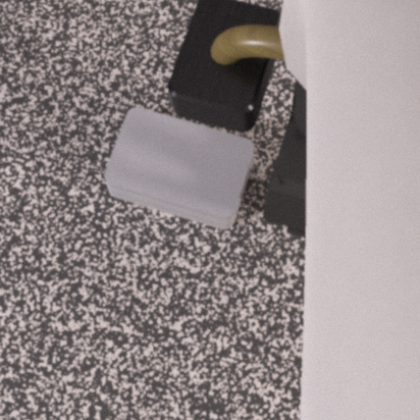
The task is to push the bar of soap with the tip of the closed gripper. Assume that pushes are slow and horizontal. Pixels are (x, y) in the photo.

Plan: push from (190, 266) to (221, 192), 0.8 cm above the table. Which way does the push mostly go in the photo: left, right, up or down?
up

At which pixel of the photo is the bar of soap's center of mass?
(180, 168)

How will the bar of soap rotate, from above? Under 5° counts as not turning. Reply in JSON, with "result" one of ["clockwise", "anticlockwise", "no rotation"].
{"result": "anticlockwise"}
